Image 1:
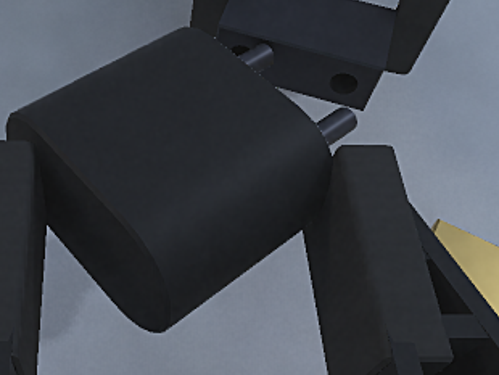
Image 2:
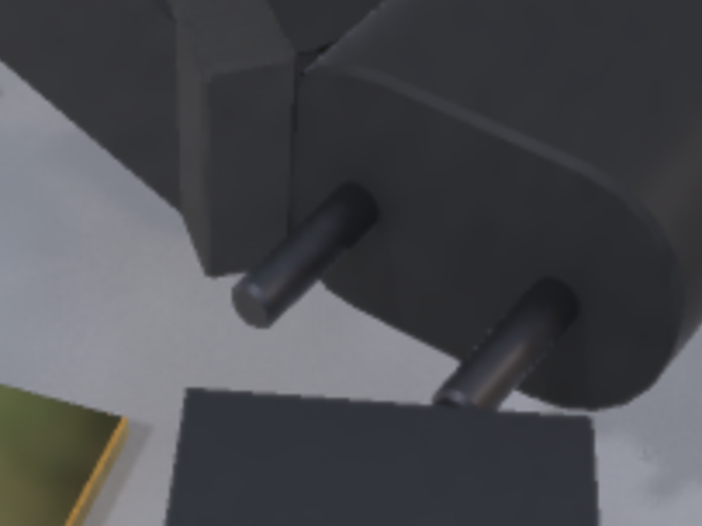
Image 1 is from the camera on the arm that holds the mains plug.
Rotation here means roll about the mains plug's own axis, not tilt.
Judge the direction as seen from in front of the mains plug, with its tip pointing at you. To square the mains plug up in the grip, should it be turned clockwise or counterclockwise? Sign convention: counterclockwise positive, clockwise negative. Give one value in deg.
-1.8
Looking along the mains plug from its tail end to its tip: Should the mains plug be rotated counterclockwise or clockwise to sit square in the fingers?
counterclockwise
